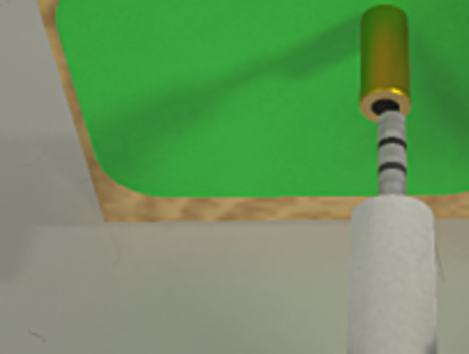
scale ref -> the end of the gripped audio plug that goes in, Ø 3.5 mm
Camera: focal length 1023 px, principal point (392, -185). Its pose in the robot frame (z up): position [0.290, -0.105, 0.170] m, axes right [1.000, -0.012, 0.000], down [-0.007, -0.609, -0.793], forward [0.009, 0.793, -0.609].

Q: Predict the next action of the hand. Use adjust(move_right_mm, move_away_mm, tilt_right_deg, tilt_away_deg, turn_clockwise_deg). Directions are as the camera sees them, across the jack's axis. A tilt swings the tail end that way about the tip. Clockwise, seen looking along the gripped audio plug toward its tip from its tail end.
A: adjust(-0.9, 3.5, 1, 0, 0)
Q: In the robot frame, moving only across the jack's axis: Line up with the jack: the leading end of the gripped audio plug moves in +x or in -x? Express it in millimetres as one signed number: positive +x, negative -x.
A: -0.9
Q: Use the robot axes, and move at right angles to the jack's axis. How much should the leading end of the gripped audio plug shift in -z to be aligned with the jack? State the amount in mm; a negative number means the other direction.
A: 3.5
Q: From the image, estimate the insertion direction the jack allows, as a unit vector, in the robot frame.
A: [0.00, 1.00, 0.00]
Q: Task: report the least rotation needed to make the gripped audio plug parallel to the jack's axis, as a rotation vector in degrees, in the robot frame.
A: [0, 0, 1]
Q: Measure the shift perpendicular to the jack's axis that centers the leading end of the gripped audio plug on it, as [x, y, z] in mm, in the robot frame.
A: [-0.9, 0.0, -3.5]
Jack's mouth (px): (385, 107)
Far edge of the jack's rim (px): (385, 116)
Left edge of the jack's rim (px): (370, 107)
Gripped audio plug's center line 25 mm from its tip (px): (392, 311)
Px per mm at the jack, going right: 7.5
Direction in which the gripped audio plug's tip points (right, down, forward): [0.00, -0.61, 0.79]
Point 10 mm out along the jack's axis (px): (385, 173)
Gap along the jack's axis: 4.1 mm
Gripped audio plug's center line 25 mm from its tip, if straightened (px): (394, 311)
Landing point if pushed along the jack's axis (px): (391, 90)
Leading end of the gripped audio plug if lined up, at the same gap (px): (385, 133)
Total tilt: 1°
